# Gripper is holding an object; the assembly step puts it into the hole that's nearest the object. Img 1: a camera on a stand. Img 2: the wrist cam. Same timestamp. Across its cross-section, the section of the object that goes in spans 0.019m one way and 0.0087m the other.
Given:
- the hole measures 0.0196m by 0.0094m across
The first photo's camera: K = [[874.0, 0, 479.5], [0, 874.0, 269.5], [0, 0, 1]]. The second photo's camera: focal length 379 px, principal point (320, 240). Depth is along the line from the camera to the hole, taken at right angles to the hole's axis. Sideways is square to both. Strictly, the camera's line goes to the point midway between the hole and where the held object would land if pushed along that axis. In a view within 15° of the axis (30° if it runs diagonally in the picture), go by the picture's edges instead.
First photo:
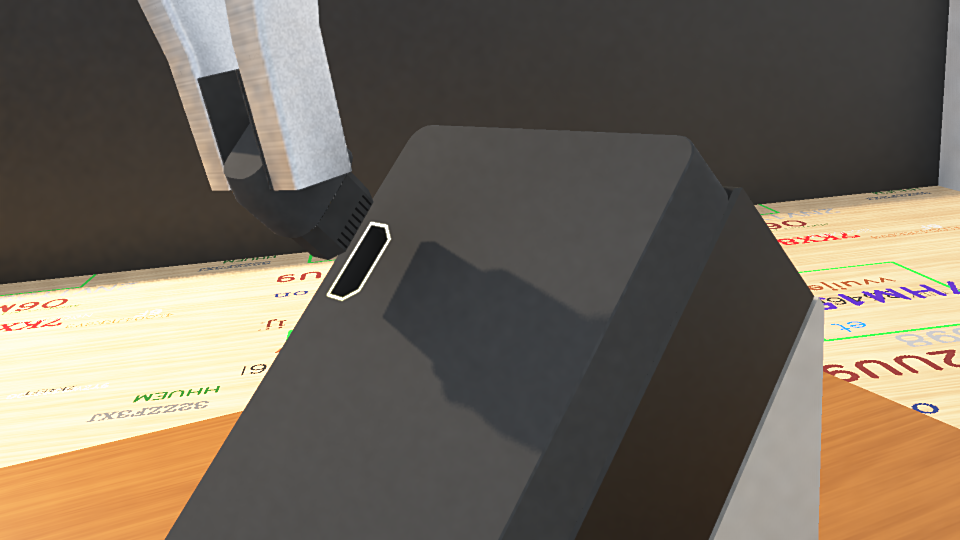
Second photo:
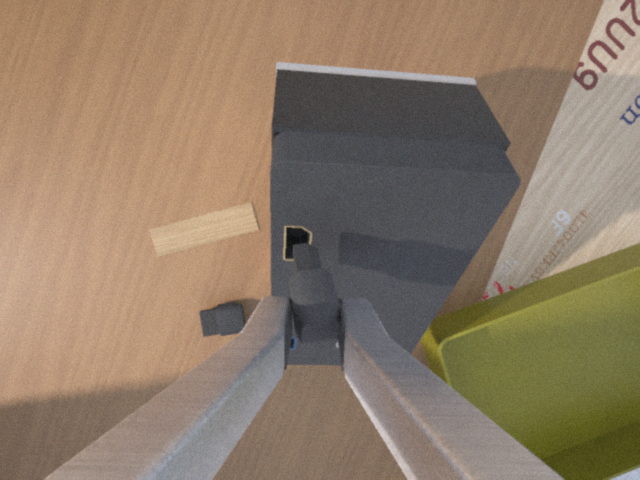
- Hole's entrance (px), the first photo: (362, 261)
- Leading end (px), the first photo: (346, 224)
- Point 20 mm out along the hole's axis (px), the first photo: (301, 213)
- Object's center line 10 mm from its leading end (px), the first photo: (320, 199)
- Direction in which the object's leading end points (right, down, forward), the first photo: [0.46, 0.51, 0.73]
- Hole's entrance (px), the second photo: (297, 244)
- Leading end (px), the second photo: (305, 259)
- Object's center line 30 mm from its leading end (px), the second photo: (319, 333)
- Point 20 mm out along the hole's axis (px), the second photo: (296, 287)
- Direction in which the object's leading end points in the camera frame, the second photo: [-0.17, -0.74, 0.65]
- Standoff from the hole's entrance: 10.5 mm
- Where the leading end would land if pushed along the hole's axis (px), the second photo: (305, 238)
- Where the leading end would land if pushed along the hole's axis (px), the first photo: (377, 249)
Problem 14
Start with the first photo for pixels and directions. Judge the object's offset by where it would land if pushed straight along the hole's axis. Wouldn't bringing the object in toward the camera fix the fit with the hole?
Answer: No
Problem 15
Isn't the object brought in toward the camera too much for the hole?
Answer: Yes
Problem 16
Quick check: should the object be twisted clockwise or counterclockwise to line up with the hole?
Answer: clockwise
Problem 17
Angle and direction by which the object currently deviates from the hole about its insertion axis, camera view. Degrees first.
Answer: 4° counterclockwise
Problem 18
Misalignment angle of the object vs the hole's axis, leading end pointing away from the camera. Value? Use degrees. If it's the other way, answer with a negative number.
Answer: 8
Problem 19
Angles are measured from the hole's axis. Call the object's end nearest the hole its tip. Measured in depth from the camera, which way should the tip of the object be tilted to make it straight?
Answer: Toward the camera
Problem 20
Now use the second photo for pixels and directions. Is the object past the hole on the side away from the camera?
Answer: No
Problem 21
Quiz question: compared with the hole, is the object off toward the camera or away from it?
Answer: Toward it
